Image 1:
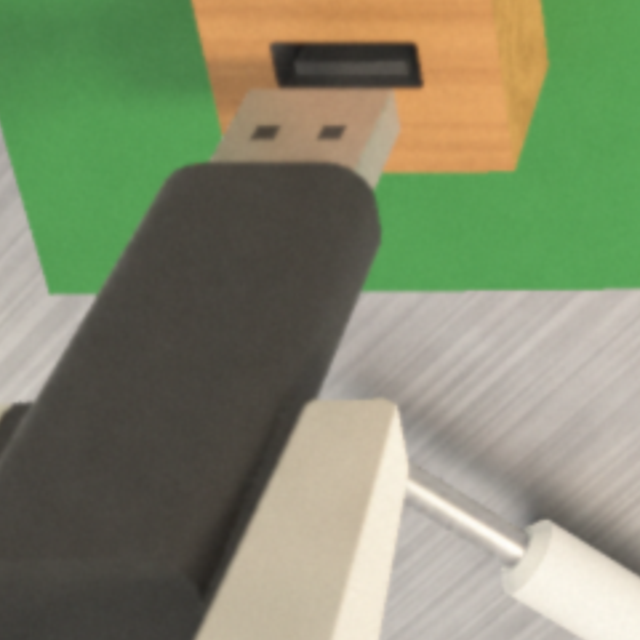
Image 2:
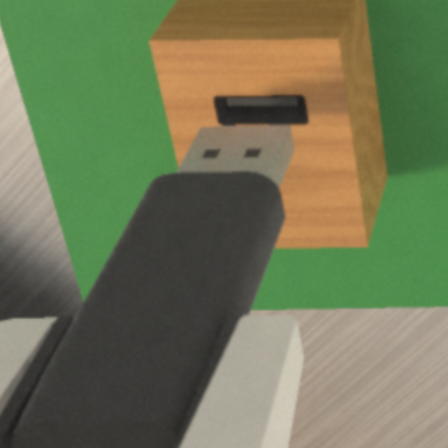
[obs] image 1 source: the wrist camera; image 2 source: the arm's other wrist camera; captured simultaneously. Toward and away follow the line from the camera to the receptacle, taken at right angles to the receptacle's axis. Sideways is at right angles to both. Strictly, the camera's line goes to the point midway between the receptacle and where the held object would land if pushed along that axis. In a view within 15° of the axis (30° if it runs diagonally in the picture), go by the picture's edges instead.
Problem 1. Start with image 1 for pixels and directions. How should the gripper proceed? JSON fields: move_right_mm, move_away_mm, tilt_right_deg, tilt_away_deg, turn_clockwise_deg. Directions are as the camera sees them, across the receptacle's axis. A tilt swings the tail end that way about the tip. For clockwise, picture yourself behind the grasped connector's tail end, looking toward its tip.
{"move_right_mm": 0.0, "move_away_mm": 0.1, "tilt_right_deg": 0, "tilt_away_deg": 0, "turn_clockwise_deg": 0}

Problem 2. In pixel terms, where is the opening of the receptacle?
(347, 65)

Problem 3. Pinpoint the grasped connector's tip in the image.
(325, 108)

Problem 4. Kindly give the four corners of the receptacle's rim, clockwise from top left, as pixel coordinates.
(267, 41), (417, 40), (424, 89), (277, 90)

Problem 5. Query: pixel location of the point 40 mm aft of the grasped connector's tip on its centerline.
(119, 524)

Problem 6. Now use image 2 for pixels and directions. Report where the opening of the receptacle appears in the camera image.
(261, 110)

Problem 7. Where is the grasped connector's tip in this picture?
(248, 138)

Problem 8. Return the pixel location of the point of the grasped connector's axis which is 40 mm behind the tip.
(126, 398)

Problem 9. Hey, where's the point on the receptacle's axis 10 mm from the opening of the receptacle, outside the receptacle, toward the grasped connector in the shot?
(238, 158)

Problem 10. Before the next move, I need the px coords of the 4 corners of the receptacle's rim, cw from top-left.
(211, 95), (304, 94), (309, 124), (218, 125)

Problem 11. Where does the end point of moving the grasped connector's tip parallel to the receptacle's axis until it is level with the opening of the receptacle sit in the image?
(261, 110)

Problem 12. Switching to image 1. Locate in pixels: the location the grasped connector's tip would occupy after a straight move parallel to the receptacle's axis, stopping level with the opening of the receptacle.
(347, 65)
